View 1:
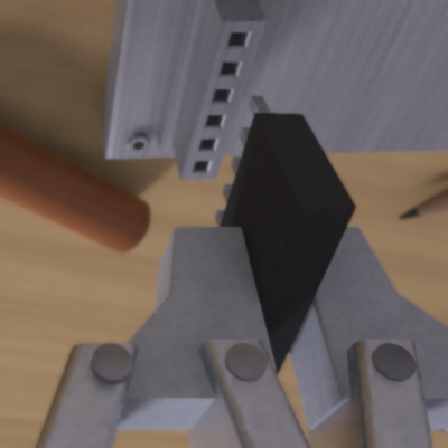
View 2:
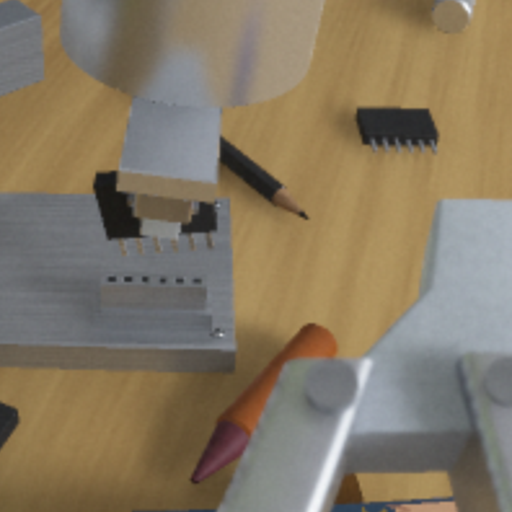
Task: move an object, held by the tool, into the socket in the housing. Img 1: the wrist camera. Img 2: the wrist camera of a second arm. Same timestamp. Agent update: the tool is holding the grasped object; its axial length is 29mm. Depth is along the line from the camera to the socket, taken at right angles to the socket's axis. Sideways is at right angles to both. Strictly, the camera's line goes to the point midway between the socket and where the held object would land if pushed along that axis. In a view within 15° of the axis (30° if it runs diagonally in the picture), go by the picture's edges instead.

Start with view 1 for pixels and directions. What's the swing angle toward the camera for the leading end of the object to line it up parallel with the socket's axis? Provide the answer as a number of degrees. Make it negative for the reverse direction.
10
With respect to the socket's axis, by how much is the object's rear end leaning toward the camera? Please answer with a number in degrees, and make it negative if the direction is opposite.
10
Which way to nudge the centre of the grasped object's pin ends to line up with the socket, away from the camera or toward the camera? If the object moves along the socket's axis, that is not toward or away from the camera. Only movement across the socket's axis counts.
toward
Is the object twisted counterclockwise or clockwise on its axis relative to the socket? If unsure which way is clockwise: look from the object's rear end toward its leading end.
clockwise
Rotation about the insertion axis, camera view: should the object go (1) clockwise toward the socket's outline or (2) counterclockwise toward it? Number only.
2
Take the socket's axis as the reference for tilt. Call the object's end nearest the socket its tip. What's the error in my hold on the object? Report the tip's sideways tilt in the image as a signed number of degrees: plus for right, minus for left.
-3°
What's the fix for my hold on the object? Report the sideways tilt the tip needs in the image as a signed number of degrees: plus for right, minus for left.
3°
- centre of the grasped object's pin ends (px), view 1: [232, 174]
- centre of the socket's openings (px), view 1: [218, 109]
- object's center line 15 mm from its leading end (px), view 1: [257, 237]
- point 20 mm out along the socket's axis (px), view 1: [246, 202]
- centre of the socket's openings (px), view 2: [153, 279]
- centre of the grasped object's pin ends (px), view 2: [167, 250]
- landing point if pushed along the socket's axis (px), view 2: [167, 277]
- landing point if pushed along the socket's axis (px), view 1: [219, 128]
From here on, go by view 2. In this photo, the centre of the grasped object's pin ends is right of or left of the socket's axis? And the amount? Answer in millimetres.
right, 4.0 mm
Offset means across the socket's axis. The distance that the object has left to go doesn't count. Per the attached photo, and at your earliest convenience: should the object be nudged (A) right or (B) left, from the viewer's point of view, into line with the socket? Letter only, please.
B
